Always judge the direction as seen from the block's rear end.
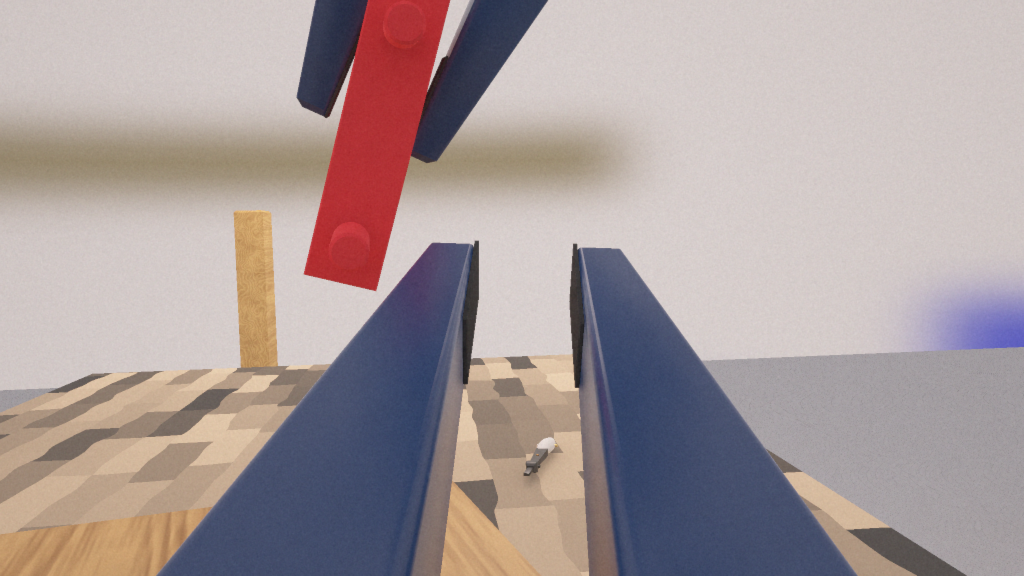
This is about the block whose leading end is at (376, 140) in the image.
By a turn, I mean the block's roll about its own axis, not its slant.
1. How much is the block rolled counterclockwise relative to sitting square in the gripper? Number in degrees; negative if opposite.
-9
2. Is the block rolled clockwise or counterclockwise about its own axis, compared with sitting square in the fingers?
clockwise
